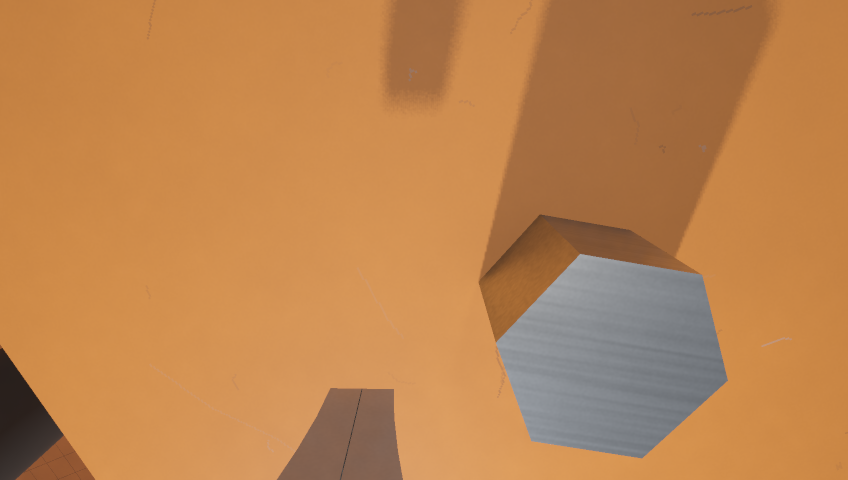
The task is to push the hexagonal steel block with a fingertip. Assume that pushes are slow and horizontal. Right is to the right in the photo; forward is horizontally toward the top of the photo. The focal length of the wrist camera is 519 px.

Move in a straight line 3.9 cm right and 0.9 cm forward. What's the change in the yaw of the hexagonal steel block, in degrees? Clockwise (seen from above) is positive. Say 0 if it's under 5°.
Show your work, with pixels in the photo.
The push goes from (362, 399) to (538, 363).
In the photo, it goes mostly right.
The center of mass is at (586, 324). Projected to the push's height, it's at (606, 352).
The push's line passes through the center of mass.
Pushing right, through the center of mass, slides it with almost no turn.
Answer: 0

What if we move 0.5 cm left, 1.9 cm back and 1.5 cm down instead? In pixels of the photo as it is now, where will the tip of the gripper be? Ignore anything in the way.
(351, 433)

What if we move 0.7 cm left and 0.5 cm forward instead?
(332, 379)
